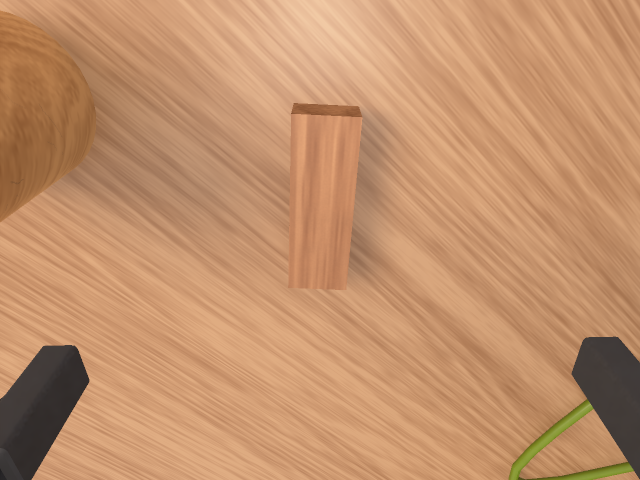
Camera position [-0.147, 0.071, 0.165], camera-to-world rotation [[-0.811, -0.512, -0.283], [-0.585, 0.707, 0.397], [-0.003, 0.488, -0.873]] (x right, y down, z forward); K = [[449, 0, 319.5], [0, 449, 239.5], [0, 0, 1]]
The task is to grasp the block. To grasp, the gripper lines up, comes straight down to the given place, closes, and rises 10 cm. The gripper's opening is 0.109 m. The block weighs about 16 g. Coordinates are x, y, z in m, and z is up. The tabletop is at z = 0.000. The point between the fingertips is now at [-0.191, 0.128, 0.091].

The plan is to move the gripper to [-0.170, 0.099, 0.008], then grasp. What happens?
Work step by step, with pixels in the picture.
Open fingertips: [169, 114] and [485, 107]
Their height above the table: 0.008 m
Way in: clear.
The fingers overlap it by 0.008 m from their tips.
Width at the pads: 0.023 m
Once gripped, the pads press on it head-on.
Weight: about 16 g
Center of mass: [321, 202], 0.034 m horizontally from the middle of where it's gripped
The pads can hold that.
Answer: It's held firmly, and lifts cleanly.

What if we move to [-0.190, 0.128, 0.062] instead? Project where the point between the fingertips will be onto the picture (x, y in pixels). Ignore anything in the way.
[325, 282]
